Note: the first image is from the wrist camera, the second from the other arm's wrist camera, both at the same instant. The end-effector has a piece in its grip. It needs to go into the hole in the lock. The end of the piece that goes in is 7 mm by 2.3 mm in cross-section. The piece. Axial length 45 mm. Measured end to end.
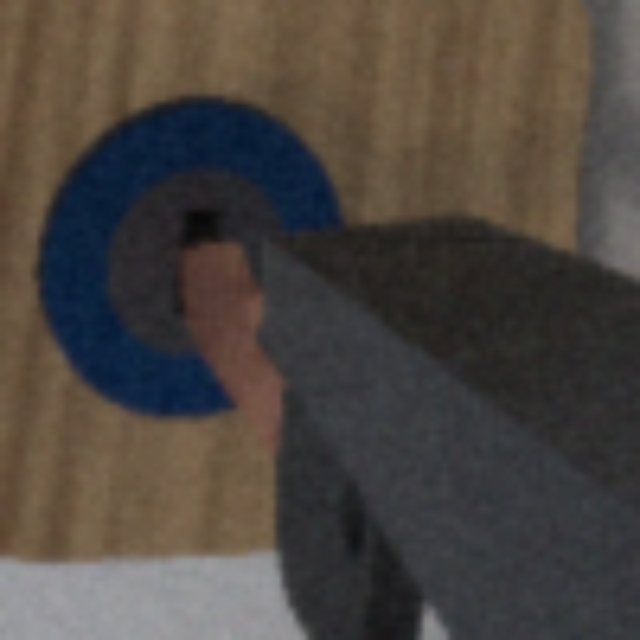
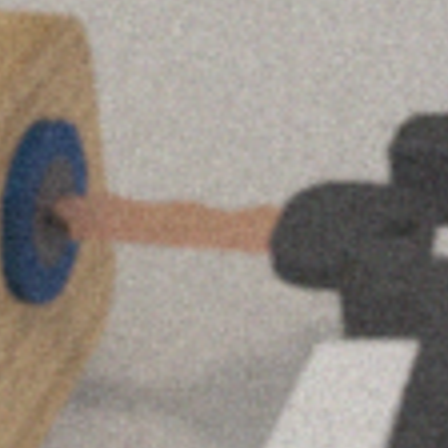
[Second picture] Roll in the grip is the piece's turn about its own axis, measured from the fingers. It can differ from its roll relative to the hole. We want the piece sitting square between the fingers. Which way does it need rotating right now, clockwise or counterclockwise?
It needs rotating counterclockwise, by 6°.
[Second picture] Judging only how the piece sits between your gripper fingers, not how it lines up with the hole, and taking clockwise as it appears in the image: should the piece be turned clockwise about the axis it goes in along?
No
